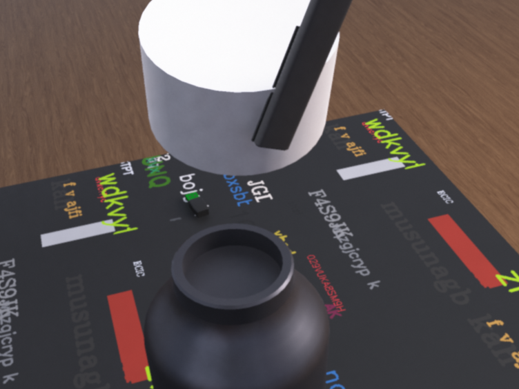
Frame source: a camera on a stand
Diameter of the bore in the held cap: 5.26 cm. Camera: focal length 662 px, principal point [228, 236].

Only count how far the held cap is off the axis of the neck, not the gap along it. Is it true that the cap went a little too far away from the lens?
No
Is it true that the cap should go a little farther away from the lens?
Yes
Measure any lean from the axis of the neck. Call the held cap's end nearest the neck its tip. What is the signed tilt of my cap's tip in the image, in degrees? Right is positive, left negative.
-3°
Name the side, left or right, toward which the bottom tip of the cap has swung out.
left
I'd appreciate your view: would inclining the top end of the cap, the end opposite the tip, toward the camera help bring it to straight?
No
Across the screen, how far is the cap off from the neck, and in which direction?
4.7 mm to the right
